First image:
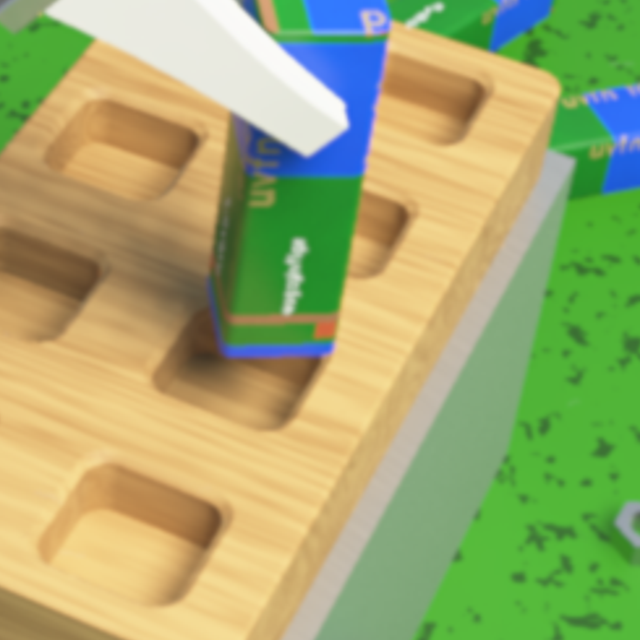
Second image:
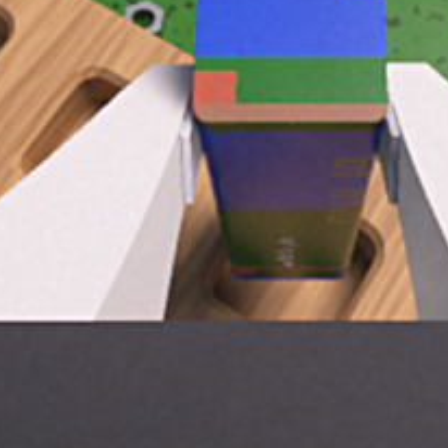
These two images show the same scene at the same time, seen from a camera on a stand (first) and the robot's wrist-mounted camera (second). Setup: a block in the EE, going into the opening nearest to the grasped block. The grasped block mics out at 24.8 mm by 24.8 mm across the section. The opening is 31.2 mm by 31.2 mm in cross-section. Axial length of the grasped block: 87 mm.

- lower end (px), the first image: (270, 315)
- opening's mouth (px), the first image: (238, 361)
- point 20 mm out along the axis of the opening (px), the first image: (247, 294)
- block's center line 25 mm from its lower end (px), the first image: (283, 229)
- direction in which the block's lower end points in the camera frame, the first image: [-0.07, 0.78, 0.63]
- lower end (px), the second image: (289, 222)
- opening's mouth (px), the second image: (292, 263)
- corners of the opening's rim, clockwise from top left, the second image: (270, 173), (385, 241), (315, 361), (196, 285)
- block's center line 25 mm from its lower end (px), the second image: (289, 186)
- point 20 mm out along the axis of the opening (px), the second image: (292, 240)
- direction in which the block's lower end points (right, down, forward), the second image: [0.00, 0.45, 0.90]
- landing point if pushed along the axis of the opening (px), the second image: (289, 238)
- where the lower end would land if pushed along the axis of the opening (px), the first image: (264, 358)
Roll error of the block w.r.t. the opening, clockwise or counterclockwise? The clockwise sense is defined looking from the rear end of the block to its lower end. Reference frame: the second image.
counterclockwise
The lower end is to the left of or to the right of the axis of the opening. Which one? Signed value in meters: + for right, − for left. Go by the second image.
-0.0006
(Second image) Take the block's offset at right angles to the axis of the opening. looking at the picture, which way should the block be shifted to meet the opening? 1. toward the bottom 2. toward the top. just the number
1
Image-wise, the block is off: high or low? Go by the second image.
High
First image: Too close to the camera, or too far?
Too far.
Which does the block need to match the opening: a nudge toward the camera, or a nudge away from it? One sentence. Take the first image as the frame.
It needs a nudge toward the camera.
